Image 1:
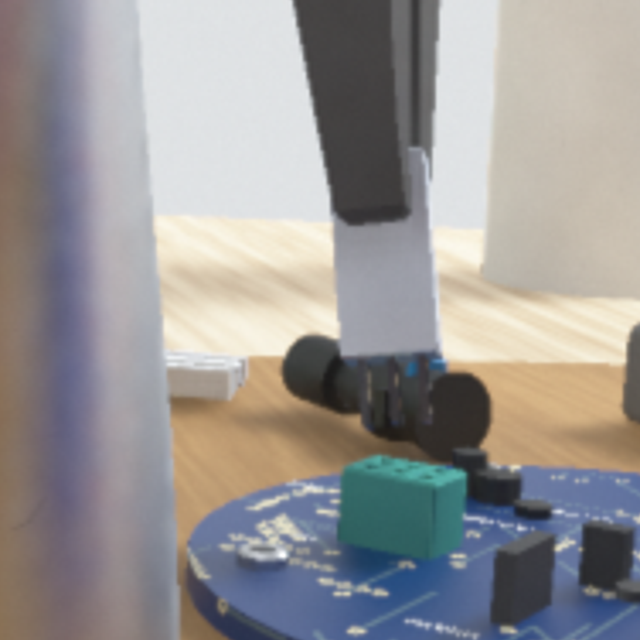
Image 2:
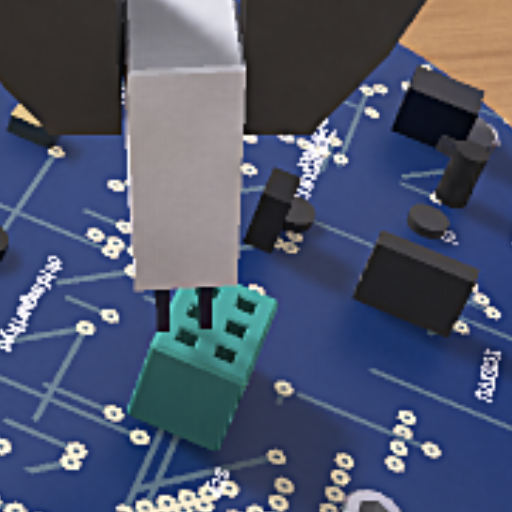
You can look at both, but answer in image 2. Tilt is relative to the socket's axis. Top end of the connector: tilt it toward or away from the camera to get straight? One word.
away
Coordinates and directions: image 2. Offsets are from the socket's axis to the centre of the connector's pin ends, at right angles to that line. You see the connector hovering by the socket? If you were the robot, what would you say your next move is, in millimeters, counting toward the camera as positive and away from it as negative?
-3.1 mm
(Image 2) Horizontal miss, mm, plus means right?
-3.8 mm
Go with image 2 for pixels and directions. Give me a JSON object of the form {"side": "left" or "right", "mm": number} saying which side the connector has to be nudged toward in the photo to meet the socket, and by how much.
{"side": "right", "mm": 3.8}
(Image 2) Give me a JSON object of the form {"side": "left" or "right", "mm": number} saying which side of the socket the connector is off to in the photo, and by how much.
{"side": "left", "mm": 3.8}
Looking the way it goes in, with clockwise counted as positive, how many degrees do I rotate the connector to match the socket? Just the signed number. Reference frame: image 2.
+22
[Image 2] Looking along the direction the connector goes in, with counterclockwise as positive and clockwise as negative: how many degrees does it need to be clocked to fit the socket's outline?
-22°
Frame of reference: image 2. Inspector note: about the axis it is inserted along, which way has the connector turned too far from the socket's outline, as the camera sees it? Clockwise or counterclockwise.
counterclockwise
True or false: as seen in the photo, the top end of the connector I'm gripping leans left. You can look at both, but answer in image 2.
True
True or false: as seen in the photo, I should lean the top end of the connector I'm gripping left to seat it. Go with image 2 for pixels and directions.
False
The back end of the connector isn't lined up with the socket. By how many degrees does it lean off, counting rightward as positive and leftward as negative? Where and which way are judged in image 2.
-12°
